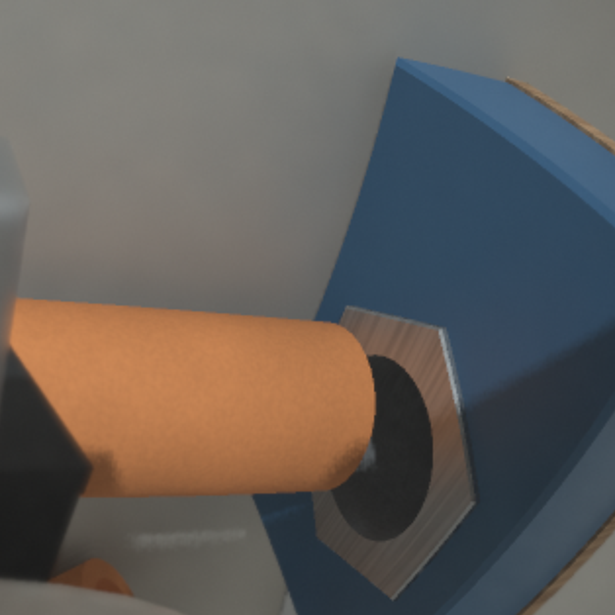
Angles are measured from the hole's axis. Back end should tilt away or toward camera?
away
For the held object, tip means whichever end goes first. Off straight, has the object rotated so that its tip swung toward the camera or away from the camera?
Away from the camera
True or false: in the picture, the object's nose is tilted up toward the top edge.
False
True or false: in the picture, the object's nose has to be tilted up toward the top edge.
True
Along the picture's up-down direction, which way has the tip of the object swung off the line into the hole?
Downward
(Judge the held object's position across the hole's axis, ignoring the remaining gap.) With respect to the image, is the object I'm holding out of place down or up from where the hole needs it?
up
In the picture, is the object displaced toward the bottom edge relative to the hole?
No
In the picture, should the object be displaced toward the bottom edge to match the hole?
Yes
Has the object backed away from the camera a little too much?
Yes
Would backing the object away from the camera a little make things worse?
Yes
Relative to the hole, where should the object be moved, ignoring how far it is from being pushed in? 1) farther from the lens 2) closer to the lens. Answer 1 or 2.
2
